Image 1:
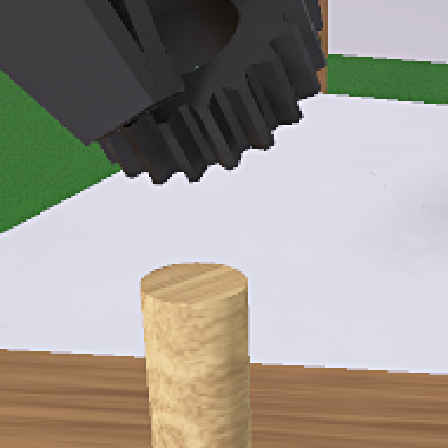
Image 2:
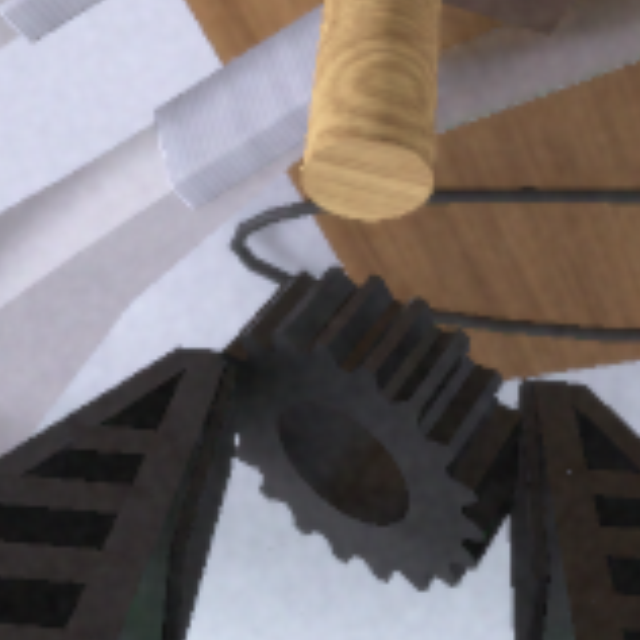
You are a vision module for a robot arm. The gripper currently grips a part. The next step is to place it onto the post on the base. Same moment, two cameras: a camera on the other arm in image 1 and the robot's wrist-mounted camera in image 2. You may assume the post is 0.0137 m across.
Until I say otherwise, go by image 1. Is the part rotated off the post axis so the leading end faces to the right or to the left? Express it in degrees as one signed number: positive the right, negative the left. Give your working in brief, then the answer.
Leading end at (211, 96)
10 mm back along its center line: (176, 26)
If it were straight, that would be at (208, 6)
The difference has a component of 32.6 px to the left
At about 8.89 px/mm, that's 32.6 / 8.89 = 3.7 mm
Its tail end leans asin(3.7 / 10) = 22° that way, so its leading end points to the right
=> 22
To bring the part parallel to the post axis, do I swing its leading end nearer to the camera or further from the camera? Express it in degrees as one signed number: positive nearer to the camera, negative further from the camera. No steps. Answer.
23
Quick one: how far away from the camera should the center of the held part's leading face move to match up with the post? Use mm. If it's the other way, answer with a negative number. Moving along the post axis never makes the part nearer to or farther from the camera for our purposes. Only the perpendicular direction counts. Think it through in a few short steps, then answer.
Image 1: leading end at (211, 96), post at (193, 282)
Image 2: leading end at (394, 392), post at (367, 180)
Let g be the gap along the axis, d the offset away from image 1's camera, and s the offset to the right in image 1
s ≈ 3.2 mm
In image 1 it looks 21.7 mm out along the axis: 0.93 g + 0.38 d = 21.7
In image 2 it looks 4.1 mm across the axis (right is positive): 0.83 d + 0.55 s = 4.1
Solving: g = 22.2 mm, d = 2.8 mm
=> -2.8
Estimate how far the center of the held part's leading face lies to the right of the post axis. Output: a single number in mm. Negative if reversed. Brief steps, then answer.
Leading end at (211, 96), post at (193, 282)
Gap along the axis ≈ 22.3 mm
Pushed straight on, it lands at (218, 272)
Its miss has a component of 25.0 px to the right
Scale that way ≈ 7.79 px/mm
Offset = 25.0 / 7.79 = 3.2 mm
=> 3.2
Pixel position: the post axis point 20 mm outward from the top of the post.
(185, 122)
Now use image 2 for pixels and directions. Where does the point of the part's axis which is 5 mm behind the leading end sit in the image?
(364, 433)
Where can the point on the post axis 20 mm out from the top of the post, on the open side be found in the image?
(352, 360)
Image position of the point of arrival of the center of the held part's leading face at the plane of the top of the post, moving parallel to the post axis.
(406, 189)
